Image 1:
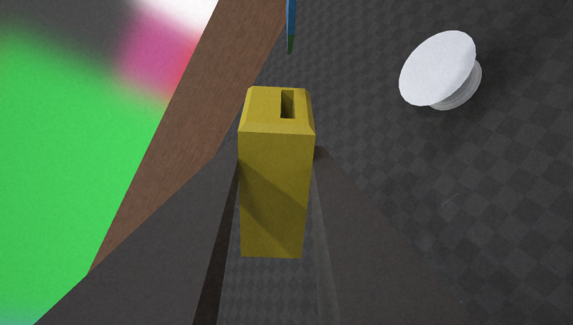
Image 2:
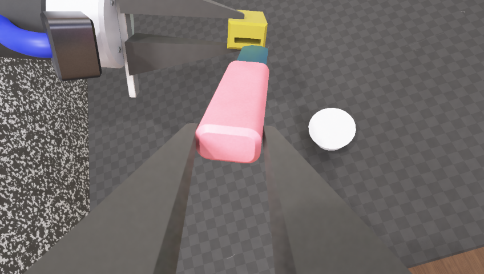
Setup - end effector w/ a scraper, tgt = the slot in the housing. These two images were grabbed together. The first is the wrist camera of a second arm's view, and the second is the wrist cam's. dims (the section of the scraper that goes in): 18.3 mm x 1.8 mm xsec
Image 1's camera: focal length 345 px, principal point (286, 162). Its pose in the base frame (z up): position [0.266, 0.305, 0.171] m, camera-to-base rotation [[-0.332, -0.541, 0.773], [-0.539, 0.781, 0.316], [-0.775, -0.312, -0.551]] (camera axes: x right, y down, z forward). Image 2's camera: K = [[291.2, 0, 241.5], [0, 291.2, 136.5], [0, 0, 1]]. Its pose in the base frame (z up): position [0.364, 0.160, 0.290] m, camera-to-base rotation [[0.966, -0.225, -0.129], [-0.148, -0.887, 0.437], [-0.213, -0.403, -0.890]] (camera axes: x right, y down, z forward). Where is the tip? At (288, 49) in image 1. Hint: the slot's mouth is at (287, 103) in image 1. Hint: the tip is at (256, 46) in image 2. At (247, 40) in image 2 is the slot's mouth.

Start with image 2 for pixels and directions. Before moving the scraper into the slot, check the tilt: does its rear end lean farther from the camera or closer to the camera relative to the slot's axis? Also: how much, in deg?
Closer, 3°

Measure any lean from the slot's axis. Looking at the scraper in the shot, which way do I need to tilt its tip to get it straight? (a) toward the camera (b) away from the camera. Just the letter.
a

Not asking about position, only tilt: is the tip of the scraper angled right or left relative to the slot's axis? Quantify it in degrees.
Right, 7°

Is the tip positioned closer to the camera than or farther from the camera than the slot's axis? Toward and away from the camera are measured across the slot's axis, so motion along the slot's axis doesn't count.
Farther
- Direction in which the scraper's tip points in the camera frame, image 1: [-0.04, 0.75, 0.66]
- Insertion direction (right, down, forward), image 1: [-0.06, 0.83, 0.56]
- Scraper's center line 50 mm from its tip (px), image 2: (249, 67)
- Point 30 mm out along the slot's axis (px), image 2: (248, 52)
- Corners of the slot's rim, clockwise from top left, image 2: (234, 37), (261, 39), (260, 44), (234, 42)
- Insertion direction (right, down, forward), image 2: [-0.02, -0.55, 0.84]
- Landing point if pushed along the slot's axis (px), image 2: (255, 40)
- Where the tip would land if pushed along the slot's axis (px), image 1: (286, 95)

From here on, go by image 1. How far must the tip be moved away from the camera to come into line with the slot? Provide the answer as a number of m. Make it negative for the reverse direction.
-0.0059

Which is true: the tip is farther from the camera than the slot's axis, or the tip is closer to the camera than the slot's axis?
Farther
